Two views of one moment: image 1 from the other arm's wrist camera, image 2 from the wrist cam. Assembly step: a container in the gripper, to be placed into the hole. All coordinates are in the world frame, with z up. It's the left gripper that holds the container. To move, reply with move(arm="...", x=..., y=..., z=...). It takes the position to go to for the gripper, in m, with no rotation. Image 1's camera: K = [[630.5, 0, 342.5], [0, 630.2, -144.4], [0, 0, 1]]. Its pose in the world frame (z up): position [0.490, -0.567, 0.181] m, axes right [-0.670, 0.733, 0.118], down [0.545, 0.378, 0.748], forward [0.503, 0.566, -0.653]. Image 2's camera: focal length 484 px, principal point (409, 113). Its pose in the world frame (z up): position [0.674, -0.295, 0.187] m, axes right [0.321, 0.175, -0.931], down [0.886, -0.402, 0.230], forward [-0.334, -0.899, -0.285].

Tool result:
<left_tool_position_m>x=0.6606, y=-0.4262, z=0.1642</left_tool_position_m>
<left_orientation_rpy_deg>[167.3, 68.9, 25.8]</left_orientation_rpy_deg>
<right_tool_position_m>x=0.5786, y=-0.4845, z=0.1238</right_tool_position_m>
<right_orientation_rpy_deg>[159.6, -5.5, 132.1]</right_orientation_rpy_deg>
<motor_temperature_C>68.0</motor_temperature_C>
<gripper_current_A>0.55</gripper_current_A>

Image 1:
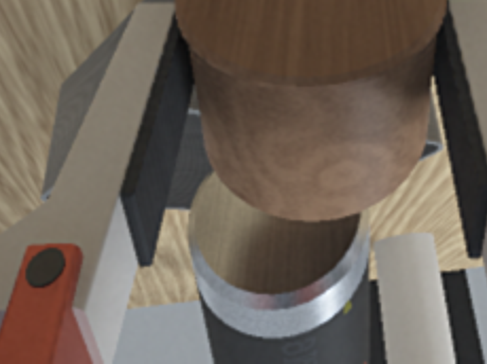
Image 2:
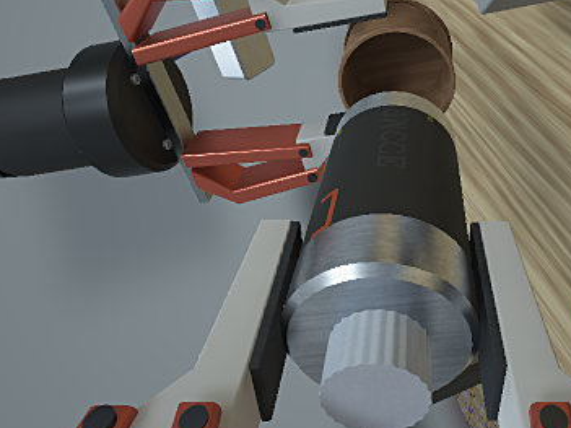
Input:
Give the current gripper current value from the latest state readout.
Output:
0.55 A
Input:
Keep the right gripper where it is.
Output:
move(arm="right", x=0.5786, y=-0.4845, z=0.1238)
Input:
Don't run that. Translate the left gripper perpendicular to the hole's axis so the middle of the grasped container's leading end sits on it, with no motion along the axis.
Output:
move(arm="left", x=0.6545, y=-0.4186, z=0.1636)
